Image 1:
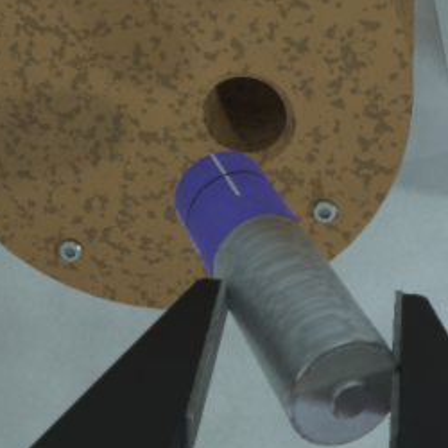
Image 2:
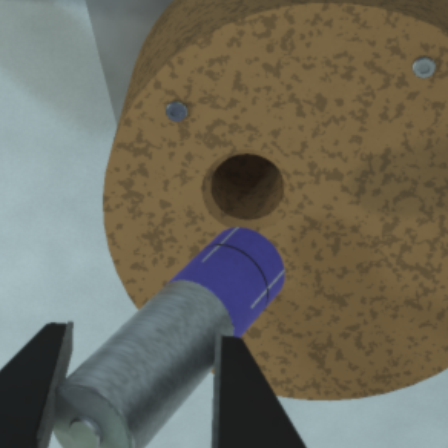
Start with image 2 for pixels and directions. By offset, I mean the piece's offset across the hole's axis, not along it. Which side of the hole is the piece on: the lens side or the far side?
the far side
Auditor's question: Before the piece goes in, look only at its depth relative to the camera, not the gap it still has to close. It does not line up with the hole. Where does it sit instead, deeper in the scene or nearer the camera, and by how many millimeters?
Deeper in the scene, 0.8 mm
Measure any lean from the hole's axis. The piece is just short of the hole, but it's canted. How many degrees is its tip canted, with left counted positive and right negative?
-26°
